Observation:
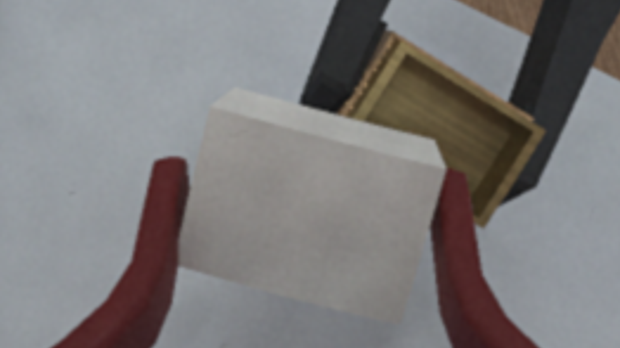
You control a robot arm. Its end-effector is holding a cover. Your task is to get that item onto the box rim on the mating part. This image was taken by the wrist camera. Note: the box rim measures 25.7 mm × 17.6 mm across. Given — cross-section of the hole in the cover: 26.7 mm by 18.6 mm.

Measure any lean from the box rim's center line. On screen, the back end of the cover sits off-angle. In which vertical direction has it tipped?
Down
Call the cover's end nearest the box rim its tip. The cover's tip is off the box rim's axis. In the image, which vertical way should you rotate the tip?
Down
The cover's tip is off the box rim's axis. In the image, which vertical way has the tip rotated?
Up
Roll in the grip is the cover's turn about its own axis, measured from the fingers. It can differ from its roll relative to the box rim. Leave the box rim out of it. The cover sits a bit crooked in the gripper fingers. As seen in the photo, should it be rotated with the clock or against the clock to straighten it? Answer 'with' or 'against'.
against
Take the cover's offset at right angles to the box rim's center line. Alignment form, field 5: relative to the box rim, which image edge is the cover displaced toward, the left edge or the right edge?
Left edge
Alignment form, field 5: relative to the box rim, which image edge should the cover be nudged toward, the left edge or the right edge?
Right edge
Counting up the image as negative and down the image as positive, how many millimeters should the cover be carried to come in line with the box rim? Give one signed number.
-6.2 mm
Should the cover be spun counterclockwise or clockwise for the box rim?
Clockwise
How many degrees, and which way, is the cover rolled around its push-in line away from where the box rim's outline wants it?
17° counterclockwise.
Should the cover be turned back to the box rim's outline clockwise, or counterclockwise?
clockwise
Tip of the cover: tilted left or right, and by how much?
Right by 3°
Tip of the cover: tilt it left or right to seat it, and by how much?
Left by 3°
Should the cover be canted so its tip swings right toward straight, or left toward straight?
Left
